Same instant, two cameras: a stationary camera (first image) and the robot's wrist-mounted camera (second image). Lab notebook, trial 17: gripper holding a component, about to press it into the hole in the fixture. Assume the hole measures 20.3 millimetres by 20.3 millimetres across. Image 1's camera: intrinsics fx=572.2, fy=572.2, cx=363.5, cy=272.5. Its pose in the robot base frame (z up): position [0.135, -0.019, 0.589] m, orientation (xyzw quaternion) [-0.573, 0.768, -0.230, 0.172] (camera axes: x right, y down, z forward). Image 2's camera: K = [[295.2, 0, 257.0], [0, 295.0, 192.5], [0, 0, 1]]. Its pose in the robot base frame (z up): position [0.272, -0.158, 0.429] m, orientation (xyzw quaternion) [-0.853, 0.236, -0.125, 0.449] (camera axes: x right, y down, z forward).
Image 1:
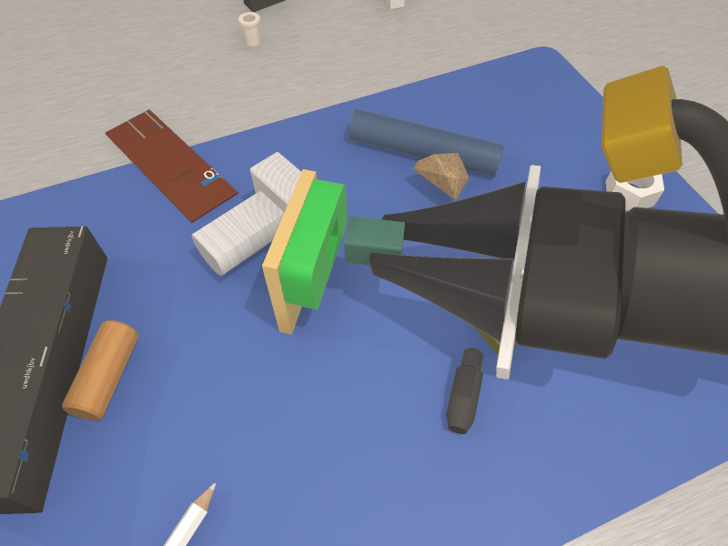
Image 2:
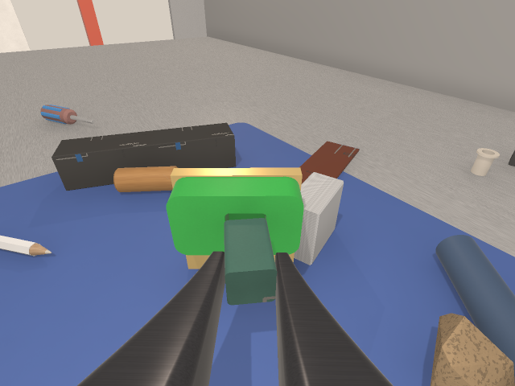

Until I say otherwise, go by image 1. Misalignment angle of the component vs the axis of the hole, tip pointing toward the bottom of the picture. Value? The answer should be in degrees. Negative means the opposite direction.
5
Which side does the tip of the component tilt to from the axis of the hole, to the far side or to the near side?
near side
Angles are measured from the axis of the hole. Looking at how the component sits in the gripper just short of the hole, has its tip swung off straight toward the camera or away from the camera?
Its tip has swung 3° toward the camera.
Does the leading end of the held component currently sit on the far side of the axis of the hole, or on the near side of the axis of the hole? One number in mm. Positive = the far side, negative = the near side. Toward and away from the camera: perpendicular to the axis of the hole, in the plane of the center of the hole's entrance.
-3.0
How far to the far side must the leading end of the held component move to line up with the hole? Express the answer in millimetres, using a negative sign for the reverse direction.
3.0
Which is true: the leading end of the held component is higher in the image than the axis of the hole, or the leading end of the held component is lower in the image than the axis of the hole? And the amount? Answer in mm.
higher, 2.4 mm
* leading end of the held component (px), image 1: (347, 239)
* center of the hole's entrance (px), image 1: (333, 240)
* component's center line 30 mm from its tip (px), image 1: (400, 245)
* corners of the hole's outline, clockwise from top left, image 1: (337, 216), (338, 237), (329, 265), (327, 244)
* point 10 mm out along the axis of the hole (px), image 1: (350, 244)
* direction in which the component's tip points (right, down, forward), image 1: [-0.99, -0.12, 0.08]
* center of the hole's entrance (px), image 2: (245, 229)
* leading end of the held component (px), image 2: (245, 235)
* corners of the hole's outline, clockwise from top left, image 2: (224, 214), (266, 213), (265, 243), (227, 243)
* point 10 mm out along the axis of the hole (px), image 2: (245, 243)
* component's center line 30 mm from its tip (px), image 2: (251, 286)
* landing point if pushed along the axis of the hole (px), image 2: (246, 223)
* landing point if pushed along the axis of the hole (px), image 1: (333, 236)
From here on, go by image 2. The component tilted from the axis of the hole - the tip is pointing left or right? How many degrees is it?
left, 6°
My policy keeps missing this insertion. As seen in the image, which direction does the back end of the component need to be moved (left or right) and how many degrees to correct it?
Left, 6 degrees
